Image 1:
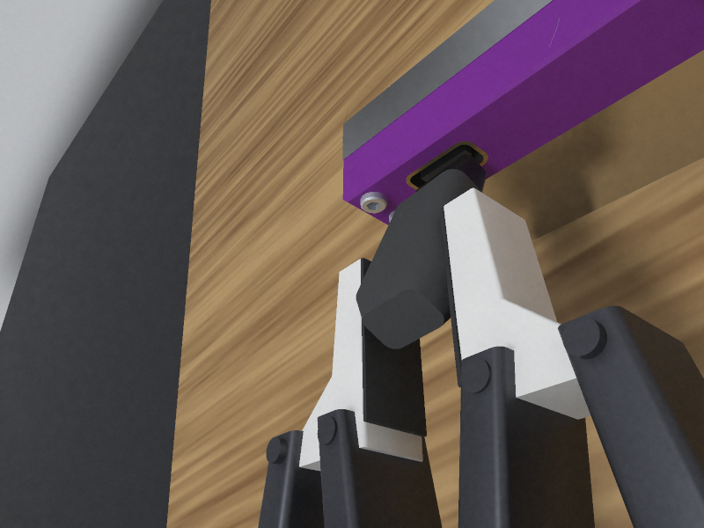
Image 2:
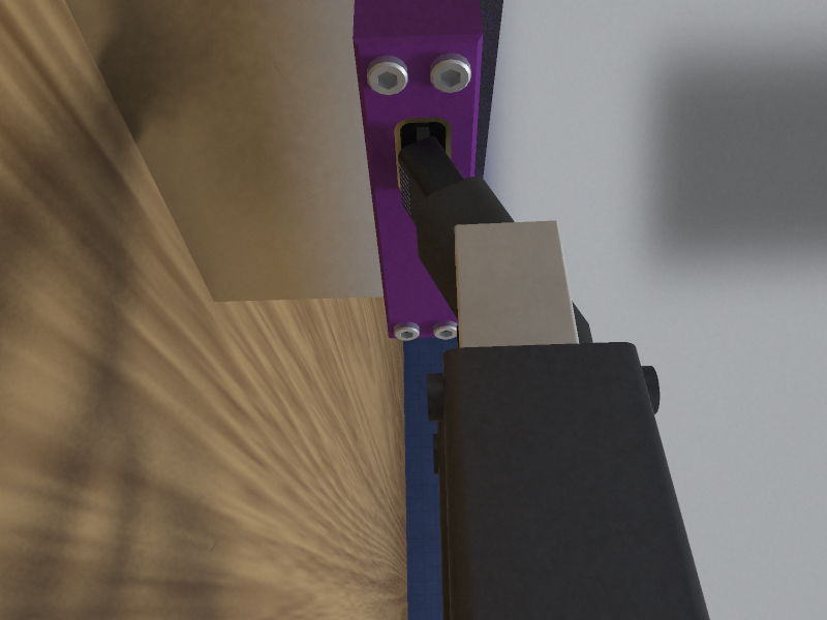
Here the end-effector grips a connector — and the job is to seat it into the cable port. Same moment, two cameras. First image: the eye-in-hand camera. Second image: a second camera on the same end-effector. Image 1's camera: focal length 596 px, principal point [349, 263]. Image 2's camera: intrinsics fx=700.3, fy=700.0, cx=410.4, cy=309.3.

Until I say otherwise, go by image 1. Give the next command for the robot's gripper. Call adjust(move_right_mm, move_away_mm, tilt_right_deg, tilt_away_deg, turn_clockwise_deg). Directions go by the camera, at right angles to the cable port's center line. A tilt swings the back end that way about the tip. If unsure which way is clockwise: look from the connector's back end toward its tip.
adjust(-0.6, -0.9, 12, 24, 2)

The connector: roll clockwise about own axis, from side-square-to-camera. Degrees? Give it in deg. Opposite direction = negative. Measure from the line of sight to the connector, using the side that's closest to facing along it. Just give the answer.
32
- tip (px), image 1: [450, 183]
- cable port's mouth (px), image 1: [446, 169]
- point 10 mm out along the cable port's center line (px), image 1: [449, 206]
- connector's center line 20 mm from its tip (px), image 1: [433, 232]
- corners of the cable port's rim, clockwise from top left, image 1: [406, 180], [464, 141], [487, 158], [429, 194]
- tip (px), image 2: [417, 172]
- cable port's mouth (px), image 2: [423, 158]
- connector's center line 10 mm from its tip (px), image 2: [446, 214]
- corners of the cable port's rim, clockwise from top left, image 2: [399, 123], [446, 121], [445, 189], [403, 191]
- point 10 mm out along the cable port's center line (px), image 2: [425, 202]
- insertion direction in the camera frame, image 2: [-0.01, -0.84, 0.54]
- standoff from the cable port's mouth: 3.4 mm
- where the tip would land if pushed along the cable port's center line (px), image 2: [417, 158]
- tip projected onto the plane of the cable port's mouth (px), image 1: [448, 171]

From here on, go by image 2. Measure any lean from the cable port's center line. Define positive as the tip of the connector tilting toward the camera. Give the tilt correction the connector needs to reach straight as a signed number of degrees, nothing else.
-4

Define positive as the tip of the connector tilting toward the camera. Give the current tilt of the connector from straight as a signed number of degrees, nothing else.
4
